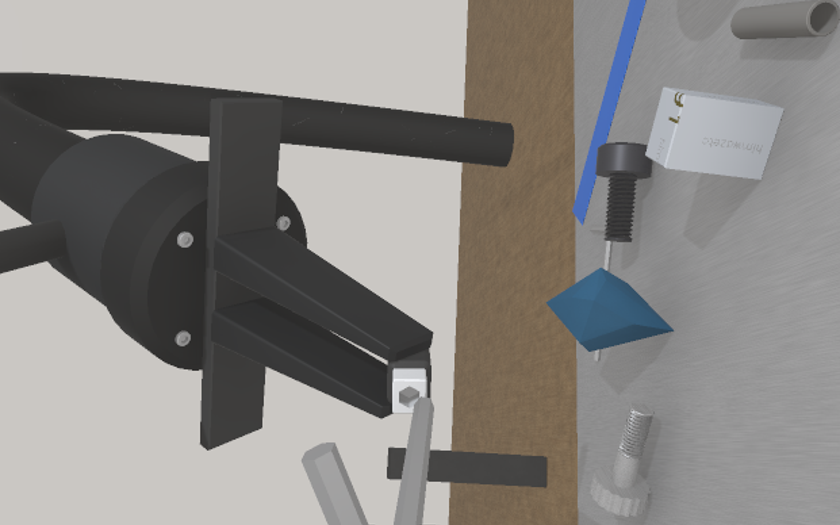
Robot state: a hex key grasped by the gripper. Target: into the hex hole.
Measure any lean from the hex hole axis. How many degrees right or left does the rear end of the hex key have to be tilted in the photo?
5° right.
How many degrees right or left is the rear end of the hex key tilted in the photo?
5° left.
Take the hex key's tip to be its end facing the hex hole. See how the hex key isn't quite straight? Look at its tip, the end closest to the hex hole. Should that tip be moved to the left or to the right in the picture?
Left
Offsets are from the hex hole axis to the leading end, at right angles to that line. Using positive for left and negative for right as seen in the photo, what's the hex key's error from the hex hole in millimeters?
-3.6 mm
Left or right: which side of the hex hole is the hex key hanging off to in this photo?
right
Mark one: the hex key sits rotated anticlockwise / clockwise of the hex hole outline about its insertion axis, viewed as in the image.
anticlockwise
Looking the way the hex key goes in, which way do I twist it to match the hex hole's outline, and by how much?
Clockwise, 21°
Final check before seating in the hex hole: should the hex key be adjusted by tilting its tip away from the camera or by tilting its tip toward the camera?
It should be adjusted by tilting its tip 3° toward the camera.
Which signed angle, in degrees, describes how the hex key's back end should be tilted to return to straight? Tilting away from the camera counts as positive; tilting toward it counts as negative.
+3°
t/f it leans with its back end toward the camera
true
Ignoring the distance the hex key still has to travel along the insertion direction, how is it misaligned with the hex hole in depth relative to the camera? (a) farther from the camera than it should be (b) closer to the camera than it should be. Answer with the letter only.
a
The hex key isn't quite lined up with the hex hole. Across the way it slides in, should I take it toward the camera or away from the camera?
toward
